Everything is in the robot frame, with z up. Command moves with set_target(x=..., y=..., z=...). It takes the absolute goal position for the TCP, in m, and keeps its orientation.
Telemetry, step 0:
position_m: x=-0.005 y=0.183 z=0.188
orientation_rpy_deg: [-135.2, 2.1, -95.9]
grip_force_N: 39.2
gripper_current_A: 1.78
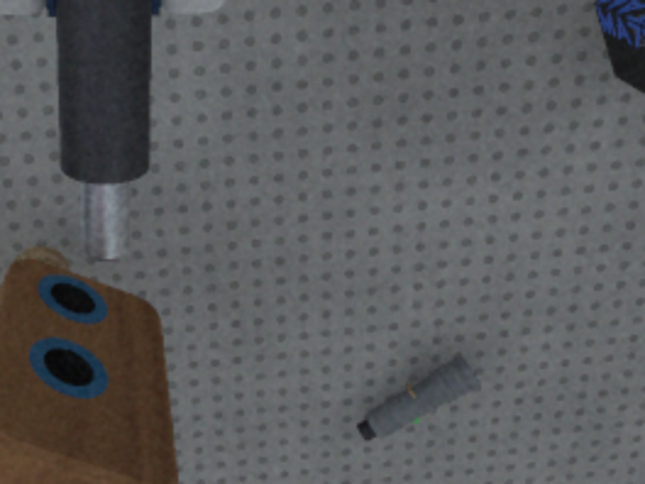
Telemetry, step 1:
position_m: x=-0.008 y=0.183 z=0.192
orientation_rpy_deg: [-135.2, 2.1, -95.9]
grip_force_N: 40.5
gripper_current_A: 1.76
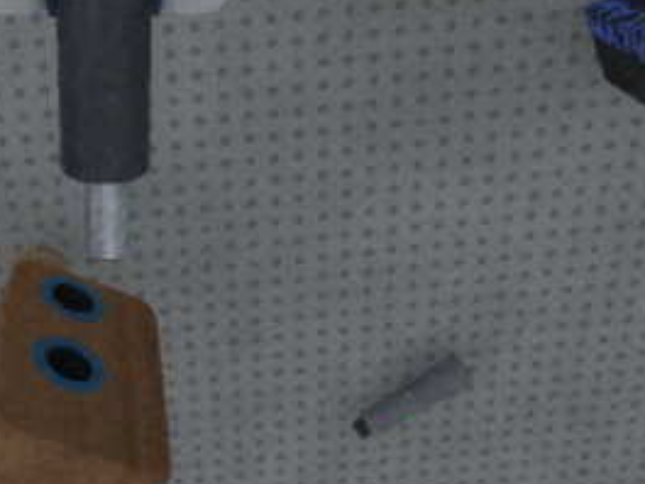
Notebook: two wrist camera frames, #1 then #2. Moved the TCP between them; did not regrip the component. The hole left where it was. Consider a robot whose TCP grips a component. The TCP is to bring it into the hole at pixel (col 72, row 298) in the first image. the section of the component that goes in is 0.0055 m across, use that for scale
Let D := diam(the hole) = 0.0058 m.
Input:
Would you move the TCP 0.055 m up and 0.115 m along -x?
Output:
set_target(x=-0.123, y=0.183, z=0.247)
